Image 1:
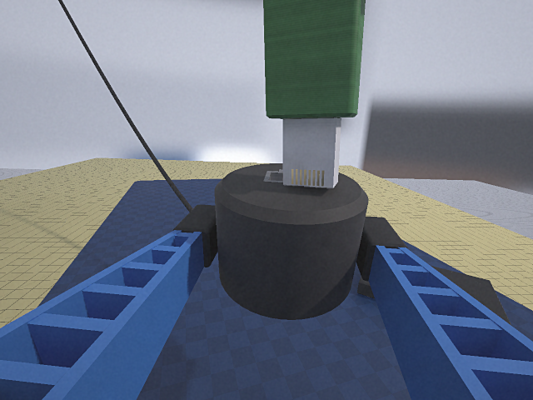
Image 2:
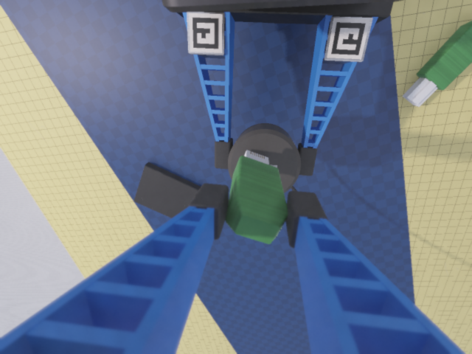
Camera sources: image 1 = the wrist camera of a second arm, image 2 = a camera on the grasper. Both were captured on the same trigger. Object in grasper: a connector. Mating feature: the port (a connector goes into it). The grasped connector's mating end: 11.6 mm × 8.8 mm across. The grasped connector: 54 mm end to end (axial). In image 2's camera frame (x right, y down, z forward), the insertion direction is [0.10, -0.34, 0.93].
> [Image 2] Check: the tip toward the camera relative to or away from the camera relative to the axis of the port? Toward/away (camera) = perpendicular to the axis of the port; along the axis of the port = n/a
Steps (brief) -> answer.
Image 2: tip at (255, 159), port at (262, 172)
Image 1: tip at (310, 184), port at (291, 177)
Let g be the gap along the axis, d the offset away from image 2's camera, and s the offset to the right in image 2
s ≈ -4.7 mm
In image 2 it looks -6.6 mm out along the axis: 0.32 g + 0.94 d + 0.06 s = -6.6
In image 1 it looks -1.3 mm out along the axis: 0.95 g + 0.31 d = -1.3
Solving: g = 0.9 mm, d = -7.0 mm
So: toward
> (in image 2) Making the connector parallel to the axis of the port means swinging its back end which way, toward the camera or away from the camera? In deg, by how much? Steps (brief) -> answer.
If it were straight, the connector would be seen about 16° from end-on
It's seen about 23° from end-on
Its back end leans 23 - 16 = 7° away from the camera, so its tip points toward the camera
So: 7° toward
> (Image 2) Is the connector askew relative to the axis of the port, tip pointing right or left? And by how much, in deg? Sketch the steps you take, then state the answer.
Tip at (255, 159)
50 mm back along its center line: (256, 221)
If it were straight, that would be at (247, 203)
The difference has a component of 10.8 px right
At about 3.24 px/mm, that's 10.8 / 3.24 = 3.3 mm
Its back end leans asin(3.3 / 50) = 4° that way, so its tip points left
So: 4° left
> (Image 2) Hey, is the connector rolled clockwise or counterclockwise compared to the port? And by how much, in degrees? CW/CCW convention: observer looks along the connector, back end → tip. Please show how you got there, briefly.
Across its tip, its midline runs from (244, 155) to (265, 163)
Matched to the port, that would run from (243, 158) to (266, 159)
So it's rolled about 17° clockwise
So: 17° clockwise
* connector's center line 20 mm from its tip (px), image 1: (313, 93)
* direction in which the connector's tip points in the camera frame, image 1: [0.02, 0.96, 0.28]
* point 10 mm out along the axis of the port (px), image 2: (262, 179)
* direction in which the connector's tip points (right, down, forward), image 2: [0.04, -0.46, 0.89]
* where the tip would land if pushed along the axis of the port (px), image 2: (255, 158)
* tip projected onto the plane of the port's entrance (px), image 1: (310, 188)
